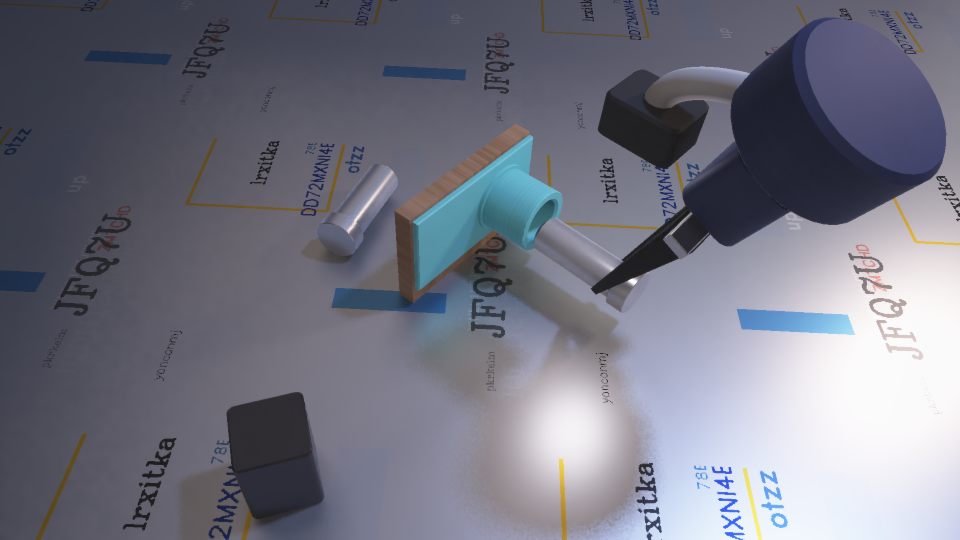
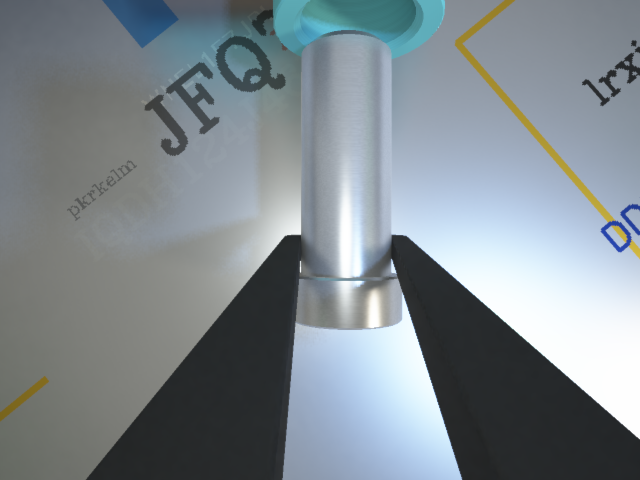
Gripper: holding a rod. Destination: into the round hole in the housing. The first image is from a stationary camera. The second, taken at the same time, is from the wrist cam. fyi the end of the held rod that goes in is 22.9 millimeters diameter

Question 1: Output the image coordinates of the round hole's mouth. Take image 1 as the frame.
x=543, y=221
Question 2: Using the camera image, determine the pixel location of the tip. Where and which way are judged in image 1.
x=543, y=231
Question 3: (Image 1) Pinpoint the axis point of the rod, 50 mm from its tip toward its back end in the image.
x=609, y=275
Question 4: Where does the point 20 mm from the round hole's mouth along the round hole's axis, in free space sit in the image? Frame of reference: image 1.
x=569, y=237
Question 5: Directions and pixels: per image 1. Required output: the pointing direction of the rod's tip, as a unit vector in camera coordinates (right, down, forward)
[-0.74, -0.53, 0.40]
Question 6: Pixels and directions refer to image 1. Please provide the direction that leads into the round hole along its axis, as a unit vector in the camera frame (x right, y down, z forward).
[-0.76, -0.49, 0.42]
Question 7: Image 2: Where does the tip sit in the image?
x=346, y=49
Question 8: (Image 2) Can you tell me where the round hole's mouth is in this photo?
x=357, y=27
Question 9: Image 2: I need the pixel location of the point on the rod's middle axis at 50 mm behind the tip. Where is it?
x=345, y=244
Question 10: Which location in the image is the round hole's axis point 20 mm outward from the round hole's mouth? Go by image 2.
x=360, y=107
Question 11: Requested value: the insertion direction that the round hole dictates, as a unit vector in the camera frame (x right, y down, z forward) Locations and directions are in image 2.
[-0.03, -1.00, 0.05]
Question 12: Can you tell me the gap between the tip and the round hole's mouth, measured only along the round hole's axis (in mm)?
2.8 mm
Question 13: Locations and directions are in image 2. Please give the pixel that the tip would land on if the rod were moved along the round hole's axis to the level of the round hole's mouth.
x=345, y=38
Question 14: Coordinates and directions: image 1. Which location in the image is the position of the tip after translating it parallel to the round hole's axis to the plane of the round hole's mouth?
x=539, y=229
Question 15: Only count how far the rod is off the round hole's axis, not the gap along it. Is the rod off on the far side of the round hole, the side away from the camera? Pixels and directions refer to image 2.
Yes
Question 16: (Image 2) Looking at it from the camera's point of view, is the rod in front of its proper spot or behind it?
behind
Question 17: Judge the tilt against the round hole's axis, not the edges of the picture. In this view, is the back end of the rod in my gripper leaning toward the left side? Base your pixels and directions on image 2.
Yes
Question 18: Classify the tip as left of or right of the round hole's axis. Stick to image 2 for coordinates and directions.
Left
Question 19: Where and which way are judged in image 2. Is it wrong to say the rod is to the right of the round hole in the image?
Yes
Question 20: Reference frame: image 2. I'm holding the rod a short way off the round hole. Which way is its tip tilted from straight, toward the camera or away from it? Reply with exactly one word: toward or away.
toward
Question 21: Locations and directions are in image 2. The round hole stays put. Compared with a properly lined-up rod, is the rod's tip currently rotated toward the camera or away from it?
The tip is rotated 2.1° toward the camera.
